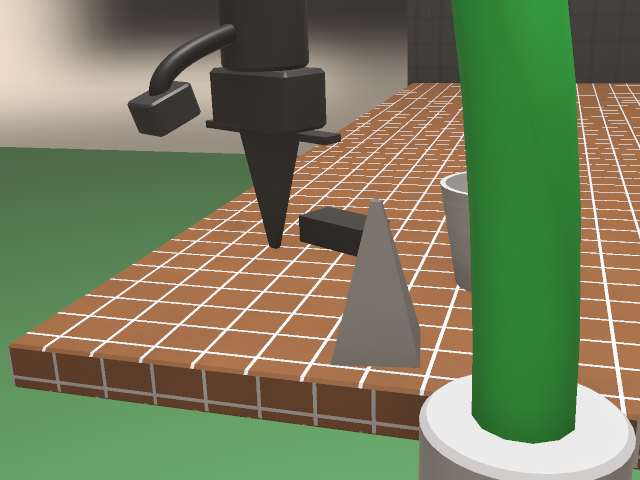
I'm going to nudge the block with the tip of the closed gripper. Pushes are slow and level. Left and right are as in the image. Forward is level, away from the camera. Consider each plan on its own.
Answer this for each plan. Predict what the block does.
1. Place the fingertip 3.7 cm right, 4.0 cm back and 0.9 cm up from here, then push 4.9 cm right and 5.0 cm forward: It slides, and turns counterclockwise by about 45° (seen from above).
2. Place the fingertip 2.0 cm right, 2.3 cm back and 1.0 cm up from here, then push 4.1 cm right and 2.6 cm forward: It slides, and turns counterclockwise by about 15° (seen from above).
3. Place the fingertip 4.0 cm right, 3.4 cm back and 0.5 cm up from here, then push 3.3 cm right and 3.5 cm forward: It slides, and turns counterclockwise by about 25° (seen from above).
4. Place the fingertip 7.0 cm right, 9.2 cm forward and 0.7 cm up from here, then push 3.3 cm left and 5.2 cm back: It slides, and turns counterclockwise by about 20° (seen from above).
